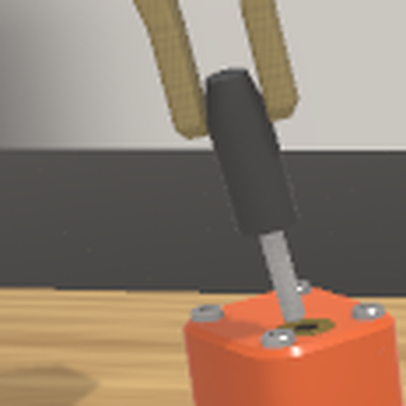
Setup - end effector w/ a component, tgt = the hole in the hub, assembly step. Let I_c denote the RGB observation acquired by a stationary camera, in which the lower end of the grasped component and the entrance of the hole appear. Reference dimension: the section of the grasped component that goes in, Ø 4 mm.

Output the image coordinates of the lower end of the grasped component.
(295,319)
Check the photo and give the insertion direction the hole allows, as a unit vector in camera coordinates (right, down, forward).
[0.06, 0.92, 0.38]
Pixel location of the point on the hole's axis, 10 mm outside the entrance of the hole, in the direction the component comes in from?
(299,273)
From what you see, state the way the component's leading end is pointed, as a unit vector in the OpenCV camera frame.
[0.18, 0.87, 0.46]
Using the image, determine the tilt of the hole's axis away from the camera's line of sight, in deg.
73°
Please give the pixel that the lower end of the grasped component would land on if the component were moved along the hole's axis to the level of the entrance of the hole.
(296,331)
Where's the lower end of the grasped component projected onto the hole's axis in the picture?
(304,315)
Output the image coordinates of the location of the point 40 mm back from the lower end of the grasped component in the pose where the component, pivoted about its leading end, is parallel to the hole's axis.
(267,91)
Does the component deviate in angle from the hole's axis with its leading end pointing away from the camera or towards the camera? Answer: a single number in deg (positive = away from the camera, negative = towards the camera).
4
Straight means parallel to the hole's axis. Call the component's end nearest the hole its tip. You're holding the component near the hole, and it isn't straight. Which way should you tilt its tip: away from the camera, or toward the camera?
toward
